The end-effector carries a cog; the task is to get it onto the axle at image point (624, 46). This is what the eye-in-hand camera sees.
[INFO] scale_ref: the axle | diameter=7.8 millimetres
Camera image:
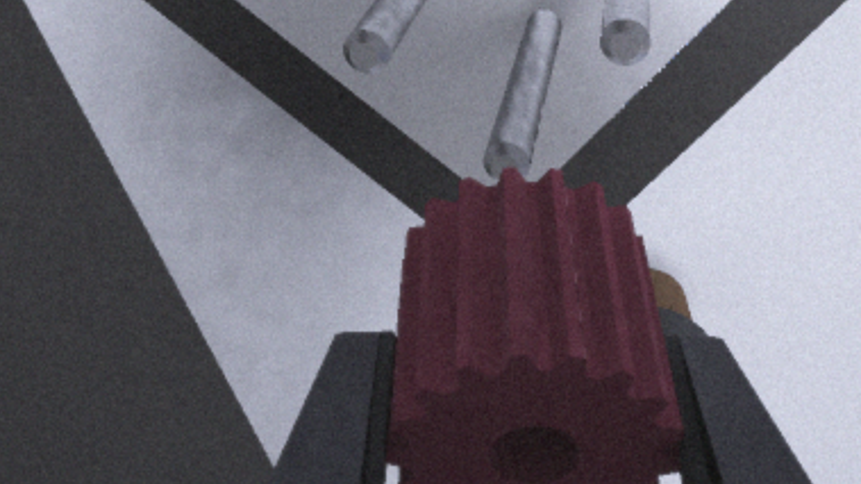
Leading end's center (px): (523, 259)
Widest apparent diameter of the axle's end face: 31 px
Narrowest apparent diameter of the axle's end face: 28 px
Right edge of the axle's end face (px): (640, 48)
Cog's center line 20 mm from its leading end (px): (533, 423)
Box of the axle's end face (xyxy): [609, 32, 640, 60]
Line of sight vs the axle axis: 24°
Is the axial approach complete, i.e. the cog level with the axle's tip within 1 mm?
No
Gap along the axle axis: 46.1 mm
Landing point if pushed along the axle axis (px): (561, 77)
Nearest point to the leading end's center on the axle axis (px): (611, 222)
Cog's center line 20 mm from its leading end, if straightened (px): (495, 394)
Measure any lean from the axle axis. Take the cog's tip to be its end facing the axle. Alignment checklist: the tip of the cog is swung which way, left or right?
left
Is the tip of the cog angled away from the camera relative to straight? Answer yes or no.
no
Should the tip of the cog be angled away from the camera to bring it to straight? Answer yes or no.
yes
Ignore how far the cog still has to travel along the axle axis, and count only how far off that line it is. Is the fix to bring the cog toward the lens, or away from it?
Toward the lens, 6.7 mm.
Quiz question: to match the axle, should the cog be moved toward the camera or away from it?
Toward it
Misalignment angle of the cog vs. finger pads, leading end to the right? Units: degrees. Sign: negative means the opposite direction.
0
